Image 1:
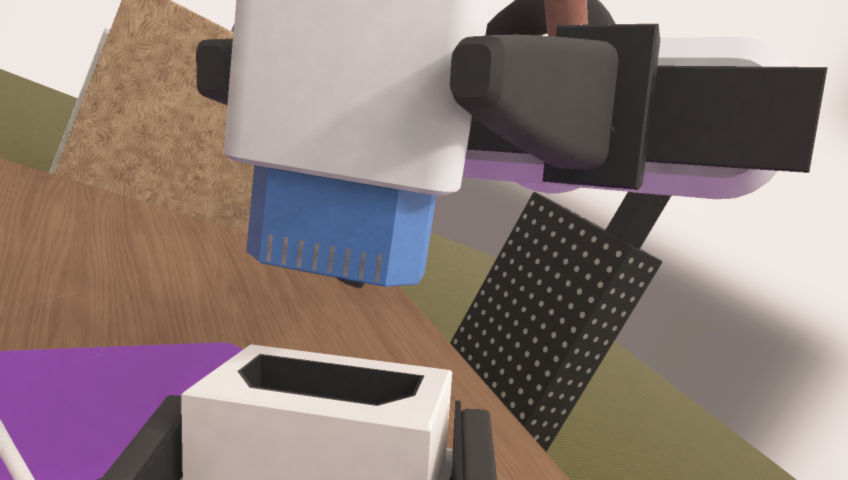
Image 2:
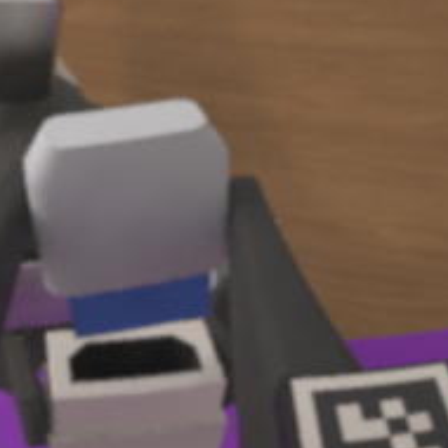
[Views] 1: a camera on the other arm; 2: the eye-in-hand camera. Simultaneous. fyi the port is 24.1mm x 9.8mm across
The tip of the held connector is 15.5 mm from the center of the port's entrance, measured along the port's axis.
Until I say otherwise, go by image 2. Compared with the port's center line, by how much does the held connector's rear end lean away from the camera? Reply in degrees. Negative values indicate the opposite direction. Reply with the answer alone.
-1

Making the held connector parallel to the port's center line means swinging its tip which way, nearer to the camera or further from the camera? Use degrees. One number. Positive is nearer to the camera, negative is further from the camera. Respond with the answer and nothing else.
+1

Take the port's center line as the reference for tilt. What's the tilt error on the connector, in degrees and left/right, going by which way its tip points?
5° right

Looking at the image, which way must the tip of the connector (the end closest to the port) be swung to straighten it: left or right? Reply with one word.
left

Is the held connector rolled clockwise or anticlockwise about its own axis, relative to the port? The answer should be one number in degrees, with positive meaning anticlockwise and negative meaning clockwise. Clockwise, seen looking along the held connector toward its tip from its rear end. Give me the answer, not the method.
+2

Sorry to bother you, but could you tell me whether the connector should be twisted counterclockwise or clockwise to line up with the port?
Clockwise

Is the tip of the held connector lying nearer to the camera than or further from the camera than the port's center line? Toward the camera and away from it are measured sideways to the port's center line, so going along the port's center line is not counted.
Nearer

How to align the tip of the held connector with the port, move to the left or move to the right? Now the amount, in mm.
0 mm
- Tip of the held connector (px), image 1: (332, 267)
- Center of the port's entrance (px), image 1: (327, 379)
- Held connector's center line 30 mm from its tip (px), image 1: (361, 32)
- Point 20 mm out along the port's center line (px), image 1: (331, 234)
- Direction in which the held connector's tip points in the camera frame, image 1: [-0.15, 0.97, 0.19]
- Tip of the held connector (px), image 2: (137, 311)
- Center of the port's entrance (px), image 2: (133, 358)
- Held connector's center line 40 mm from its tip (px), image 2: (124, 128)
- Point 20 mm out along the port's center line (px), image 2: (138, 291)
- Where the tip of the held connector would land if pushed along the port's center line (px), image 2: (134, 361)
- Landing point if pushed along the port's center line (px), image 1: (329, 376)

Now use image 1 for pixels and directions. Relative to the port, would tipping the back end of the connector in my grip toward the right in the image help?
No

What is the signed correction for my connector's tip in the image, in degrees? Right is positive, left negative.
5°

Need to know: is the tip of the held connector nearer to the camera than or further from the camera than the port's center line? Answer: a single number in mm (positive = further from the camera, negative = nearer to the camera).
+1

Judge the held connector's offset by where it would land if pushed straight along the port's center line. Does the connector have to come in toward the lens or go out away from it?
in
